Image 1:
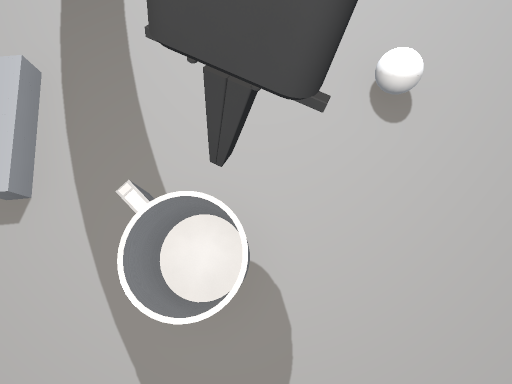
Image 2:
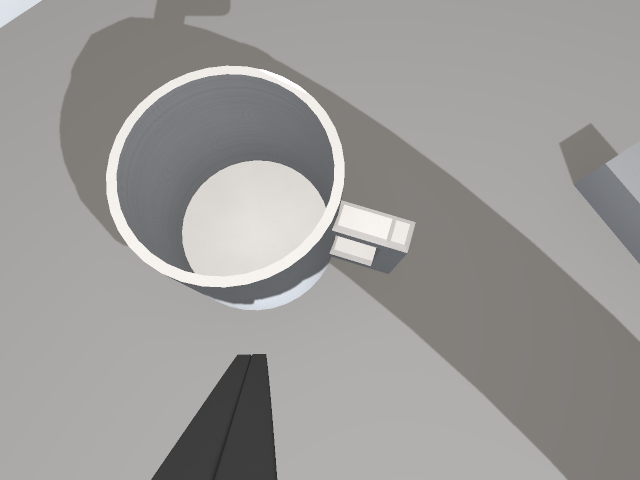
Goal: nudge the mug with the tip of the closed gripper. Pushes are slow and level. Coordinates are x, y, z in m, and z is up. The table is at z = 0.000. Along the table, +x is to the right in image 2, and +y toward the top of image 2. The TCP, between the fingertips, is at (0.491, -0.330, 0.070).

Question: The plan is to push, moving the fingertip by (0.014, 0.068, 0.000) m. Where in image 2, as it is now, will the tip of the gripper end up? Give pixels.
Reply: (300, 173)

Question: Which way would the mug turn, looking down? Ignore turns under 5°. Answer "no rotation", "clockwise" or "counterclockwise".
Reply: counterclockwise

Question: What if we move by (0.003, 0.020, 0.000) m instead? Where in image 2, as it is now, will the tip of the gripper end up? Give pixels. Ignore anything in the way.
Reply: (264, 312)

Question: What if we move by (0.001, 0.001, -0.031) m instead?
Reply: (268, 369)

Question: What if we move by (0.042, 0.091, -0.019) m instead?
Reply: (370, 141)

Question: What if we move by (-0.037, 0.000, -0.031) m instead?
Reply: (169, 372)

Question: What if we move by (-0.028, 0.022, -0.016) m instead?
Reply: (184, 309)

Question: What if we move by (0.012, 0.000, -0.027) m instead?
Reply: (295, 372)

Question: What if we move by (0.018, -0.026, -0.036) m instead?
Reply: (311, 442)
